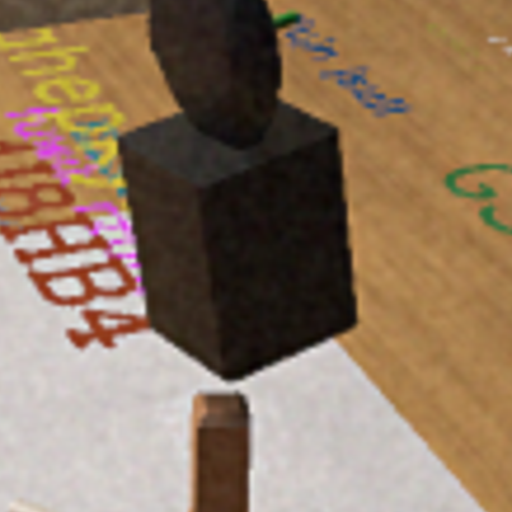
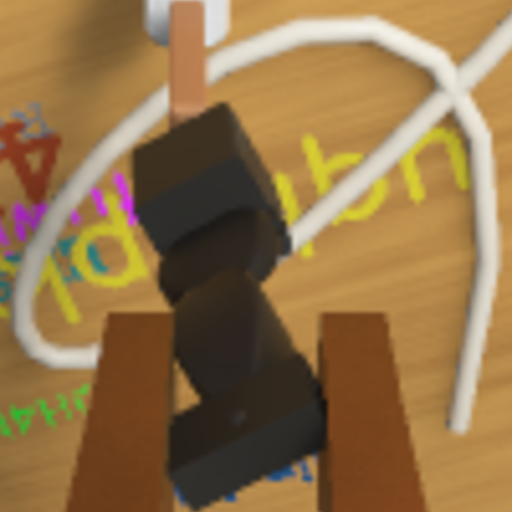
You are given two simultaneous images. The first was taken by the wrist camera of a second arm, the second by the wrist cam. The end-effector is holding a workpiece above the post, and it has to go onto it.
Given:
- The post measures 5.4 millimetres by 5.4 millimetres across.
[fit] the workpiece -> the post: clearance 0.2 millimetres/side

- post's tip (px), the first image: (222, 402)
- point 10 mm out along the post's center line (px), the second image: (188, 162)

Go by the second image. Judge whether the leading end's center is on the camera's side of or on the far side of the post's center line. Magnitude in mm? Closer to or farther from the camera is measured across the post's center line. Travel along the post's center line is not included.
3 mm to the far side

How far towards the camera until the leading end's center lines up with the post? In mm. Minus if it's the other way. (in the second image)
+3
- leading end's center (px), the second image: (203, 170)
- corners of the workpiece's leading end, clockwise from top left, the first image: (144, 327), (273, 272), (363, 326), (229, 387)

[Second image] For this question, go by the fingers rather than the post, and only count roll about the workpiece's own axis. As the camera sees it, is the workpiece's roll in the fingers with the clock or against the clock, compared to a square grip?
against the clock

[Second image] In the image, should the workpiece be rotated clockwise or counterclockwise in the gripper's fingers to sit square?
clockwise
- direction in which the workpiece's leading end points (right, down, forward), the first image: [0.14, 0.83, 0.55]

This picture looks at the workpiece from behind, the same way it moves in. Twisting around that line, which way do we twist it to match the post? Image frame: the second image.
Clockwise.

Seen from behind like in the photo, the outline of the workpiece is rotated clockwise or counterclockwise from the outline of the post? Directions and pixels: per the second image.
counterclockwise
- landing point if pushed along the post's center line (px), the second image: (203, 144)
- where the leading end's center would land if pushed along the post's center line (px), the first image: (249, 389)
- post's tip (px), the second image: (188, 126)
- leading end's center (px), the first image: (252, 327)

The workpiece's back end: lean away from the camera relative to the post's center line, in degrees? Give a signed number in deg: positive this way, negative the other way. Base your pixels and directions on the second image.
-9

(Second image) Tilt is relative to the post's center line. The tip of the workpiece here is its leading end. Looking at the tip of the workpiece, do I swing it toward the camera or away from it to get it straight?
Toward
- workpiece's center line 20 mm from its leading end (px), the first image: (225, 133)
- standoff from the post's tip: 7 mm
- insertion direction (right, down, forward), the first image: [-0.02, 0.81, 0.58]

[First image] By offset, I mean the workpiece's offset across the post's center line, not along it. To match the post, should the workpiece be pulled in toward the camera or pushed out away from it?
Pulled in

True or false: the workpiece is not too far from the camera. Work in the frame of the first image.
False
